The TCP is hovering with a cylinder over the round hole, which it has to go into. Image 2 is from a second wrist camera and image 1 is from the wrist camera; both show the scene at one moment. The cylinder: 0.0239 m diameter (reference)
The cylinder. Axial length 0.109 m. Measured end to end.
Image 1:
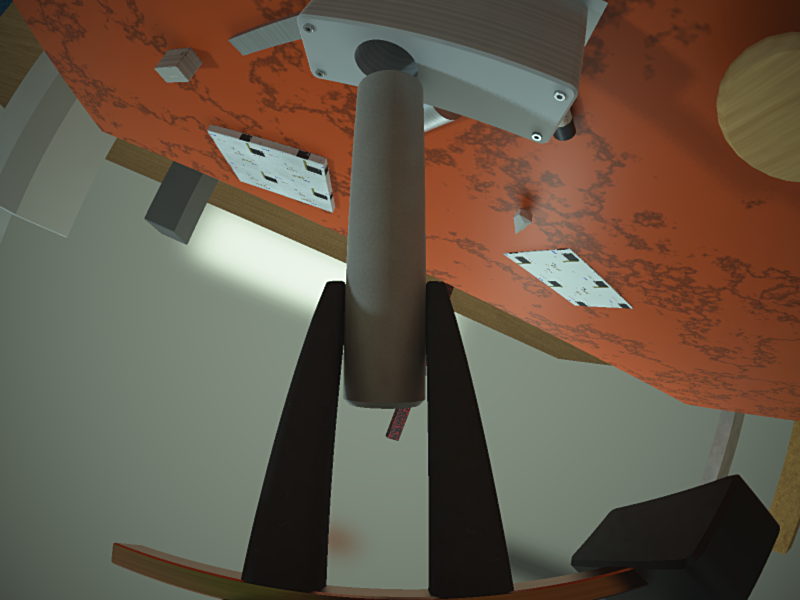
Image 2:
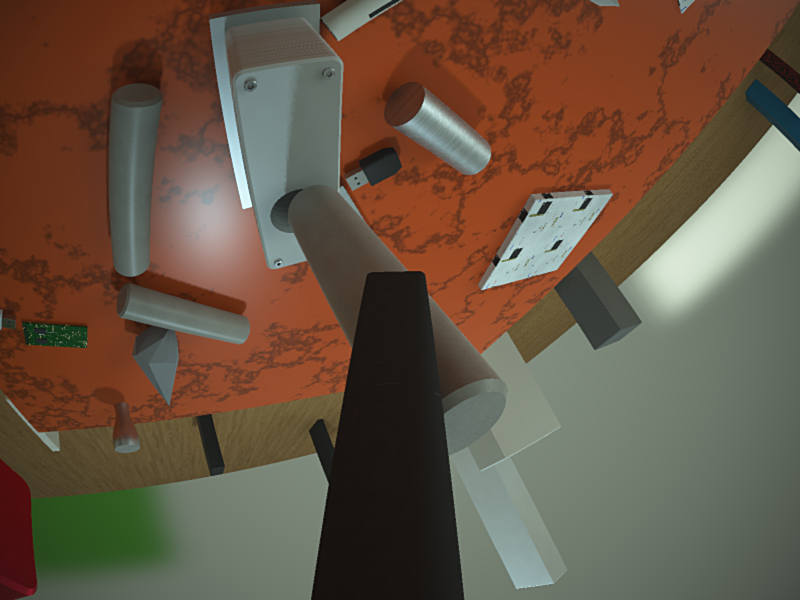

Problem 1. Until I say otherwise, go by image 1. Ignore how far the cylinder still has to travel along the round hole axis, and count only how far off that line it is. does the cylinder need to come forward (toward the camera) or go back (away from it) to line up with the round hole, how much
forward, 4.2 mm
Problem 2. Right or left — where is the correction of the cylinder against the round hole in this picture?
Left
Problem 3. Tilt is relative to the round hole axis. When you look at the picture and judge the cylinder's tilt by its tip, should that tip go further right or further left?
The tip should go further right.
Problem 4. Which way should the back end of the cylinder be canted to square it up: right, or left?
It should be canted left.
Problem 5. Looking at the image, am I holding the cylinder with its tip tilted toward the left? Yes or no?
Yes
